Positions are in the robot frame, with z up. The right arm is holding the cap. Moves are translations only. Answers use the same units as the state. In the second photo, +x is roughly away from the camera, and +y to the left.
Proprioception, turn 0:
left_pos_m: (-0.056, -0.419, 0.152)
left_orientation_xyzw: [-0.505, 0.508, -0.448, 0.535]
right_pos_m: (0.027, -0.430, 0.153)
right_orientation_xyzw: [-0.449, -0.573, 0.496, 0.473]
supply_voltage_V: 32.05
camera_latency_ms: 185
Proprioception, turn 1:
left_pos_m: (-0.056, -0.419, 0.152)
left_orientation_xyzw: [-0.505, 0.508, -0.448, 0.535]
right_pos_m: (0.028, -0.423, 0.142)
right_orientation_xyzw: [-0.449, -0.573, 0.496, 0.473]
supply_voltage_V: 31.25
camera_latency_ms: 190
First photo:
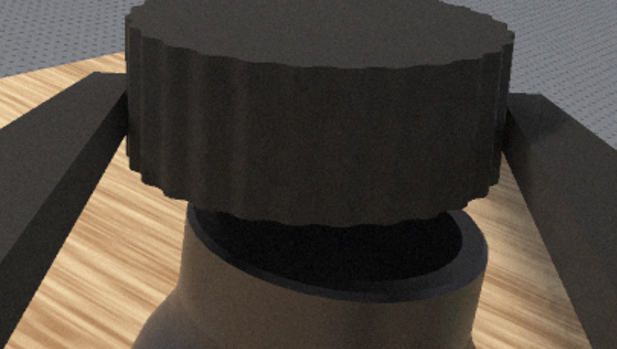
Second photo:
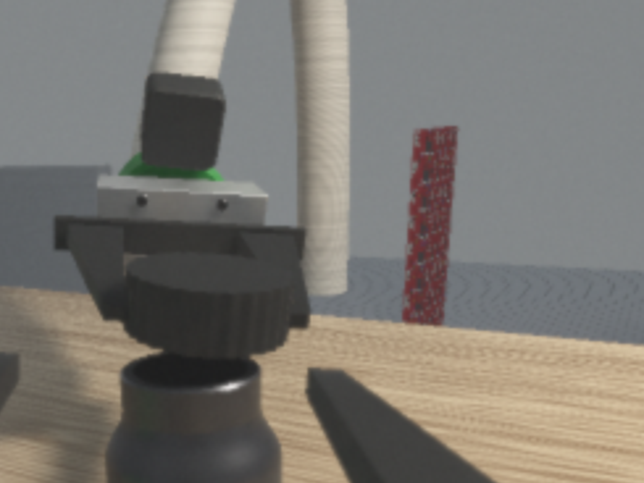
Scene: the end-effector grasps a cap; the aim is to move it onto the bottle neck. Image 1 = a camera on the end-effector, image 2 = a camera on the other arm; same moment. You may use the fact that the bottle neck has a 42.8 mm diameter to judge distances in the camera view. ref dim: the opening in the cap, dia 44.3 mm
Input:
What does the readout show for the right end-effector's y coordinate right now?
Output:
-0.423
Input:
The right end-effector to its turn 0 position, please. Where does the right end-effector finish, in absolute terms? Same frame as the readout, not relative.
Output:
(0.027, -0.430, 0.153)
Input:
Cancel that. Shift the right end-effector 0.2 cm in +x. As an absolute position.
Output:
(0.030, -0.423, 0.142)
